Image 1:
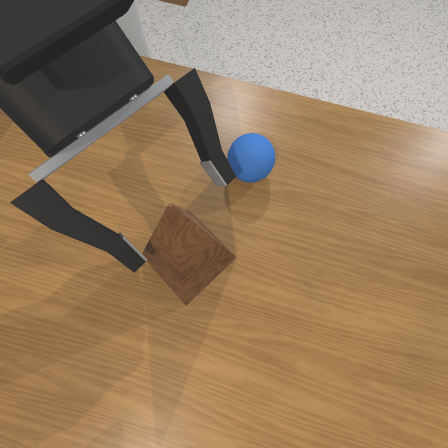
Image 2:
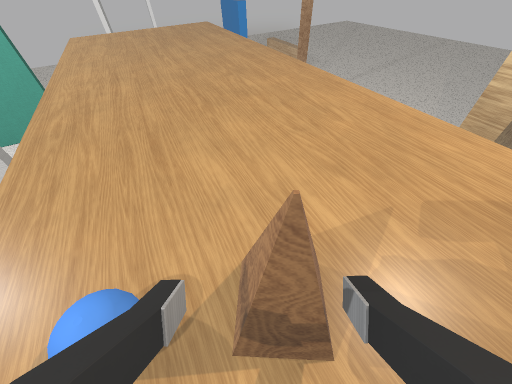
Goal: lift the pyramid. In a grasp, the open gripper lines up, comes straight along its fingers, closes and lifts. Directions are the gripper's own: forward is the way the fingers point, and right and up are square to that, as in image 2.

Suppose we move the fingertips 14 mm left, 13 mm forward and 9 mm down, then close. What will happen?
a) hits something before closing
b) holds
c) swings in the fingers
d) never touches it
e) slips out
a

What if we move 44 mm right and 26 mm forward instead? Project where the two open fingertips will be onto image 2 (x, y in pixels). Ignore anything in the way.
(273, 269) and (401, 266)

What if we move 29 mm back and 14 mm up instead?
(154, 305) and (375, 300)
